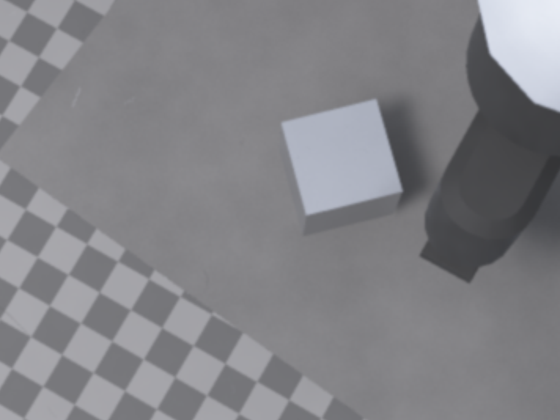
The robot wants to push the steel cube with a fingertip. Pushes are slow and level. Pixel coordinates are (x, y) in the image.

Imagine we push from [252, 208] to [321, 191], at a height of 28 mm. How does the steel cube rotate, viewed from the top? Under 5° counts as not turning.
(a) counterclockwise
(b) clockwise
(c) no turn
a
